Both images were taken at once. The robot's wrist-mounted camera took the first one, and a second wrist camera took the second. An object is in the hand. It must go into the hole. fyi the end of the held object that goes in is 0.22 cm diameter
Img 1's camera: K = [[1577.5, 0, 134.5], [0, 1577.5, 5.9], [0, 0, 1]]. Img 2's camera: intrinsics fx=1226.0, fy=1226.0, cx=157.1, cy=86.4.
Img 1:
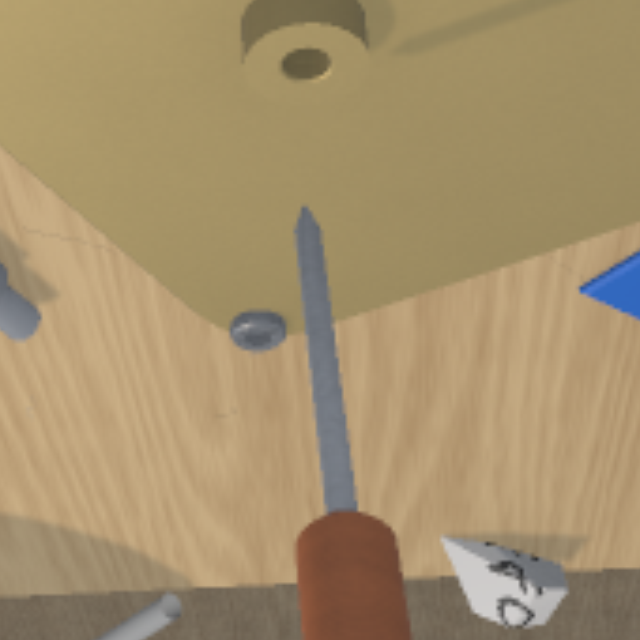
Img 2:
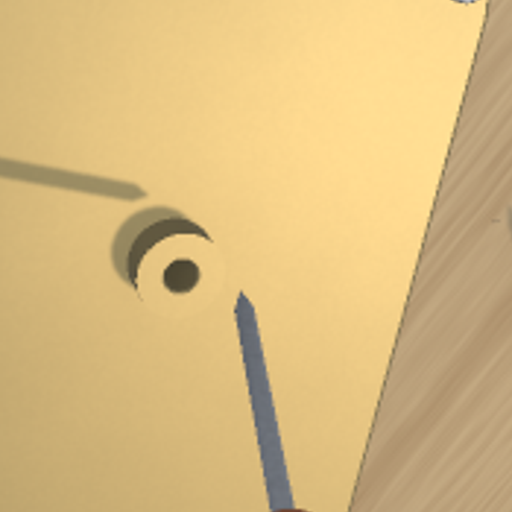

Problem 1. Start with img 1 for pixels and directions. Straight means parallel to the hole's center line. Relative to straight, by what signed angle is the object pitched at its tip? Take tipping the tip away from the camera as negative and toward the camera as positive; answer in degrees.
-15.2°
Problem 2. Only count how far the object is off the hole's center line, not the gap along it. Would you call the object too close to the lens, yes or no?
No
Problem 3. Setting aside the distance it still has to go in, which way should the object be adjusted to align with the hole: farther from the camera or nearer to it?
Nearer
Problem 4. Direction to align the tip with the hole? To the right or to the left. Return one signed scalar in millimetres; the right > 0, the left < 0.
1.2
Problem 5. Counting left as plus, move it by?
-1.2 mm
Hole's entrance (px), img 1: (306, 65)
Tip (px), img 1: (304, 206)
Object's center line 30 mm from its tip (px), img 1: (338, 487)
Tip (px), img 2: (241, 292)
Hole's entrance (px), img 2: (181, 276)
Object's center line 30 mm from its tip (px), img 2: (279, 494)
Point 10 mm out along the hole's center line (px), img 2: (204, 313)
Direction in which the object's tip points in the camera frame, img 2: [-0.05, -0.45, 0.89]
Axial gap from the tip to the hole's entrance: 11.5 mm
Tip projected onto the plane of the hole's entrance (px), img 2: (211, 251)
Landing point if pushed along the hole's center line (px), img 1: (295, 99)
